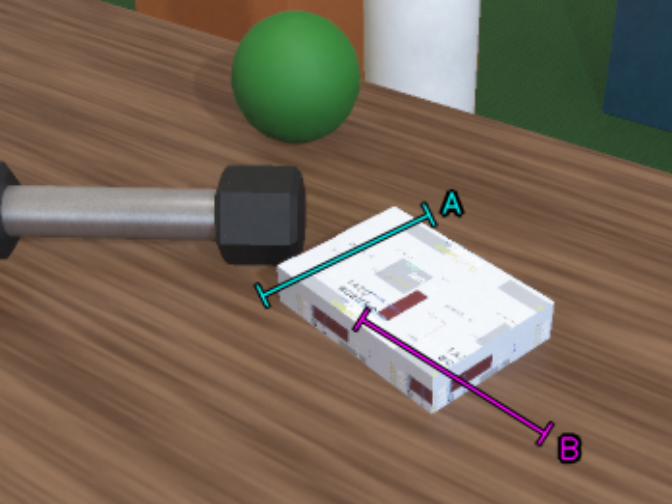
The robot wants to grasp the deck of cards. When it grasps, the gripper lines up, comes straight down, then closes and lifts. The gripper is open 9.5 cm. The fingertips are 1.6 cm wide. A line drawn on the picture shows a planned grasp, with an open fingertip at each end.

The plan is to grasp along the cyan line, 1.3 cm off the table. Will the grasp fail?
No
